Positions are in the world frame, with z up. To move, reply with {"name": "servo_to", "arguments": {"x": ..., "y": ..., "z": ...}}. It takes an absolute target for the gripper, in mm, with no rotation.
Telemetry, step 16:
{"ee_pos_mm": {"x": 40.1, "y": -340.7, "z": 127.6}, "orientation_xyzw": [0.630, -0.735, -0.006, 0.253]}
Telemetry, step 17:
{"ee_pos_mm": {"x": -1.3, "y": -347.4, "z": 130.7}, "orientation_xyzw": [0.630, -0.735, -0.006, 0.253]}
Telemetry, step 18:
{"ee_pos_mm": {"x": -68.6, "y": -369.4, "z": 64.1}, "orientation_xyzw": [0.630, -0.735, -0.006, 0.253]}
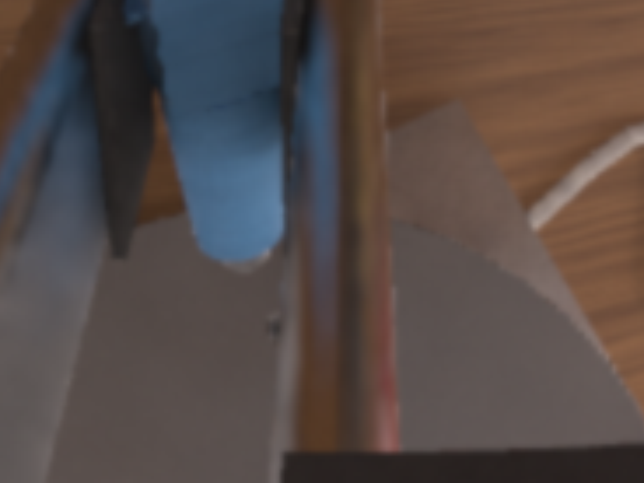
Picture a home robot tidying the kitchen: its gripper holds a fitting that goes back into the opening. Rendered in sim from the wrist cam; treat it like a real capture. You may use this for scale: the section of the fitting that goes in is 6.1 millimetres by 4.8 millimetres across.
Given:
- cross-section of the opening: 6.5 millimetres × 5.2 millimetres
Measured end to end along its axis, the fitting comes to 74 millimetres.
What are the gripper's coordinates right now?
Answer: {"x": -68.6, "y": -369.4, "z": 64.1}

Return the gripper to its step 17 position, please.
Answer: {"name": "servo_to", "arguments": {"x": -1.3, "y": -347.4, "z": 130.7}}
